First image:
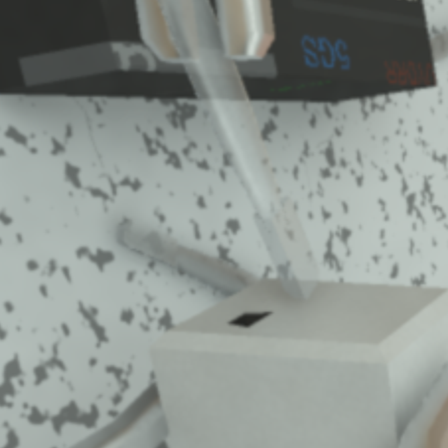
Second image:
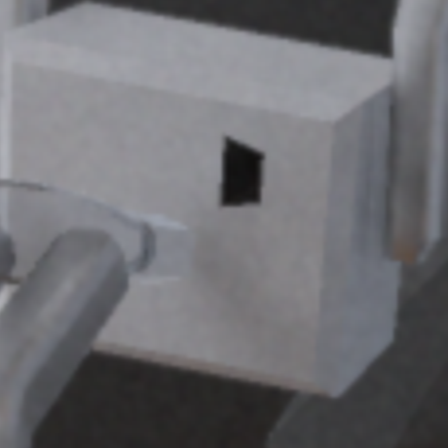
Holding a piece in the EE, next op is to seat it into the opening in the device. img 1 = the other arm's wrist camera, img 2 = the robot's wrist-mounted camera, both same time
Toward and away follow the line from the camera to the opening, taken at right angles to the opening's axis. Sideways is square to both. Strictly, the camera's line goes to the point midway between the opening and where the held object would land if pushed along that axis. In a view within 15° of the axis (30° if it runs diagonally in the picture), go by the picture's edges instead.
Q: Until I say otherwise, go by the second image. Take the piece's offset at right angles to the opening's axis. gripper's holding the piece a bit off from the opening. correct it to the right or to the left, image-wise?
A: to the right
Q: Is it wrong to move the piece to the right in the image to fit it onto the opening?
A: No
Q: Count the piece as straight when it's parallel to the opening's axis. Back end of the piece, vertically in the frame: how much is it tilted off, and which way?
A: 18°, up
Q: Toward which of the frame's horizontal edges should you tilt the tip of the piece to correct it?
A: Toward the top edge
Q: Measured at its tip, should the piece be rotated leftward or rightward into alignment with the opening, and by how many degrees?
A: Rightward, 5°
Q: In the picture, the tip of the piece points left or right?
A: left
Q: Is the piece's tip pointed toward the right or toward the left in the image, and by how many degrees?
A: Toward the left, 5°
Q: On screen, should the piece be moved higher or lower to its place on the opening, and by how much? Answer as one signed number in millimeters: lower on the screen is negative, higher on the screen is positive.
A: +5.7 mm
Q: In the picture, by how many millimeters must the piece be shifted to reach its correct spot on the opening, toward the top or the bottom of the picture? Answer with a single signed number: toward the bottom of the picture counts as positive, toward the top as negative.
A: -5.7 mm
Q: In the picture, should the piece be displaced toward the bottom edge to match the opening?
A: No
